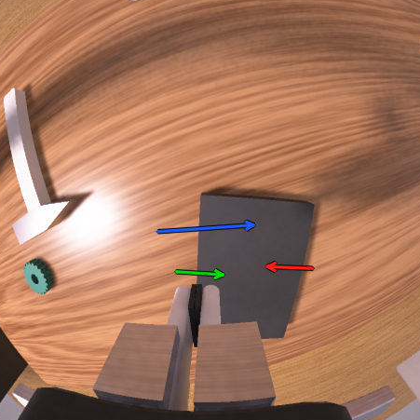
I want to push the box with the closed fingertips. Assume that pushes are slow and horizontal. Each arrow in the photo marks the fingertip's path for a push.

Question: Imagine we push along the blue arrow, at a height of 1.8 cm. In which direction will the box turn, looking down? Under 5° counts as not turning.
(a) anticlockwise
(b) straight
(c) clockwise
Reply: c
